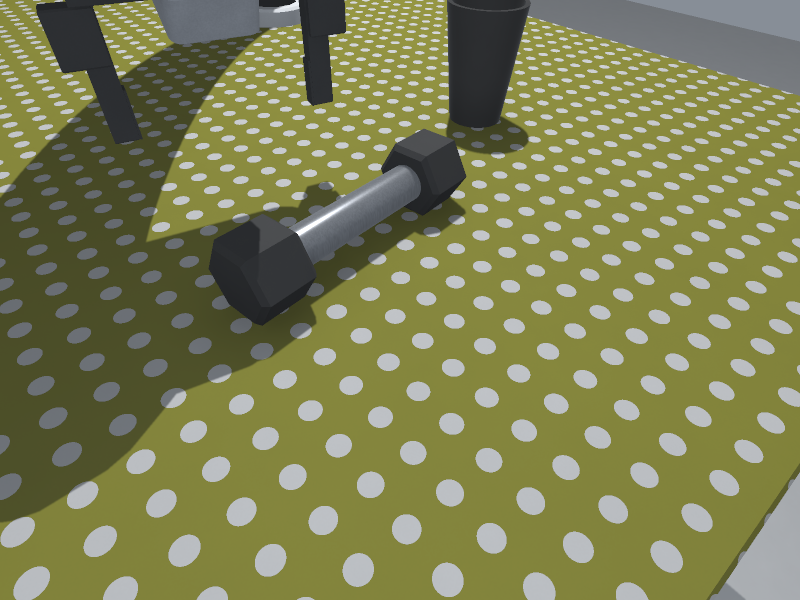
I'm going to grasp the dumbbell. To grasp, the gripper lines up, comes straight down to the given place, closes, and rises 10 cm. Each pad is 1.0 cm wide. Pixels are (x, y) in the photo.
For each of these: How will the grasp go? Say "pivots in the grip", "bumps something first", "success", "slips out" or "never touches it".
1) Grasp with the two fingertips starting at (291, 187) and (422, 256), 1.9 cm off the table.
success
